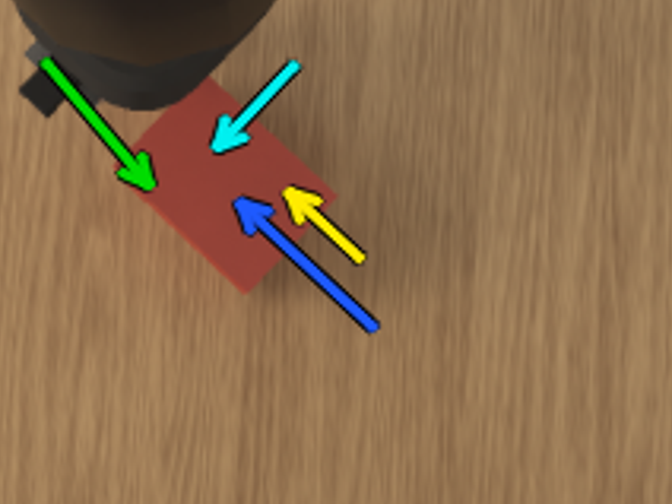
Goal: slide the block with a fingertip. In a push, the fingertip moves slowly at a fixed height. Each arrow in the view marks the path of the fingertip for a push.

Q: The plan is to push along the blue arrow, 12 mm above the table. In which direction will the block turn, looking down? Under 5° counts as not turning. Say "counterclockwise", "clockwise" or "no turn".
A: no turn
